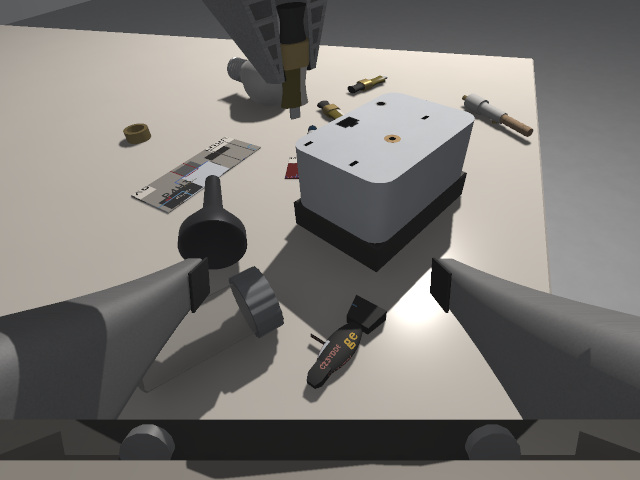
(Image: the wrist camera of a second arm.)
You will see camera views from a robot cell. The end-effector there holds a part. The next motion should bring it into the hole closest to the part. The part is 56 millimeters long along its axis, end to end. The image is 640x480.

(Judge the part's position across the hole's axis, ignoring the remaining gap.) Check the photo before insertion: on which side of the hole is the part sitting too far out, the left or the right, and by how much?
The left, 6.4 mm
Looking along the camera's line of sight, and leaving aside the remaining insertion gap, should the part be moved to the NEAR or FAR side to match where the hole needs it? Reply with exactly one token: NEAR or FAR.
FAR
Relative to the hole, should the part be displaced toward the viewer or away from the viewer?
Away from the viewer
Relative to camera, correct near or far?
Far
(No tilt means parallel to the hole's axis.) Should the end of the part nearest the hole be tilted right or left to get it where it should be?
right
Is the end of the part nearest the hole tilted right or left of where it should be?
left
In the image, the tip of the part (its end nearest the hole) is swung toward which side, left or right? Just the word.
left
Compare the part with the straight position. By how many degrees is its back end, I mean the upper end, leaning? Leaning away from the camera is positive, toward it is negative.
-6°
